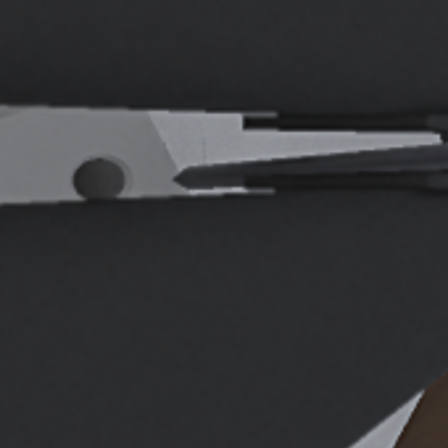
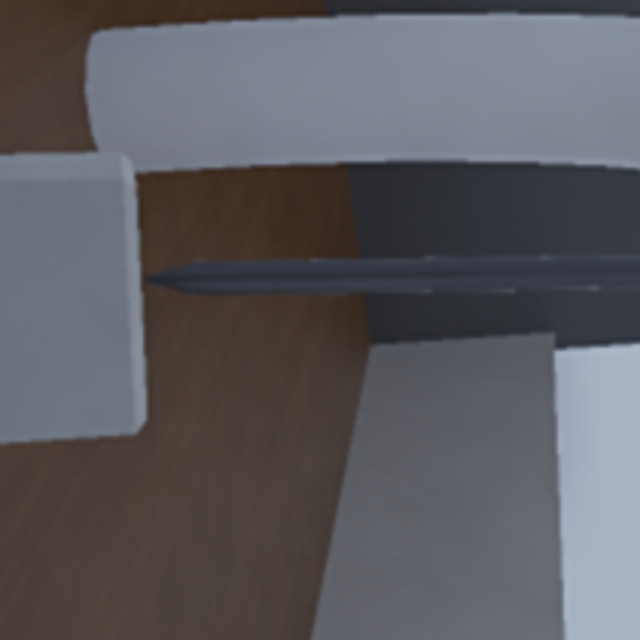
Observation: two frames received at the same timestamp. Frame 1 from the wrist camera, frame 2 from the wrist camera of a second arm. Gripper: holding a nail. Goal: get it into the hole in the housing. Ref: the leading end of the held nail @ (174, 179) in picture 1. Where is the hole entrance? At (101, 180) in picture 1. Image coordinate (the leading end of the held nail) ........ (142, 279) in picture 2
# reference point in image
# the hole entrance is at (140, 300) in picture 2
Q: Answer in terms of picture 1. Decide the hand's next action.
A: Tilt the nail's rear end 2° down in the image, pivoting on its tip. Shift the nail 5 mm closer to the camera. Then push it straight in.
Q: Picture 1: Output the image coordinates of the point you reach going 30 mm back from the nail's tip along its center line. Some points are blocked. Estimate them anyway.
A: (368, 163)
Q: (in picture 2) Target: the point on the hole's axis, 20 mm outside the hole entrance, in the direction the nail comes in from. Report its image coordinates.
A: (433, 287)
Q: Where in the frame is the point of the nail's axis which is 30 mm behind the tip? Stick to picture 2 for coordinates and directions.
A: (597, 272)
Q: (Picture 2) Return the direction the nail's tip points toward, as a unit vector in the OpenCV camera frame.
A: [-0.97, 0.02, -0.22]
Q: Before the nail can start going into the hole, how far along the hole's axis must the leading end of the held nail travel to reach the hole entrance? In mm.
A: 0 mm
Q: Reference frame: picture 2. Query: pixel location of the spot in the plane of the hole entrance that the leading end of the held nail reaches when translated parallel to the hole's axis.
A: (140, 279)
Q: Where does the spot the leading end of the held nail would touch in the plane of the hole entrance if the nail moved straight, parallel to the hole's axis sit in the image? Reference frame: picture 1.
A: (173, 179)
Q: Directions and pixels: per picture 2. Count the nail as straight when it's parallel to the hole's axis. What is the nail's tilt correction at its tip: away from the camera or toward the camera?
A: The tip needs 2° toward the camera.
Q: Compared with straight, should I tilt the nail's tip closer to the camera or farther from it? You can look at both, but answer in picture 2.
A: Closer to the camera.
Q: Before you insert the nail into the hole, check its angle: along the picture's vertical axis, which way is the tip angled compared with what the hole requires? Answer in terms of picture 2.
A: Up
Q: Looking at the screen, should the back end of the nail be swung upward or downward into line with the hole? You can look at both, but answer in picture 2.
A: upward
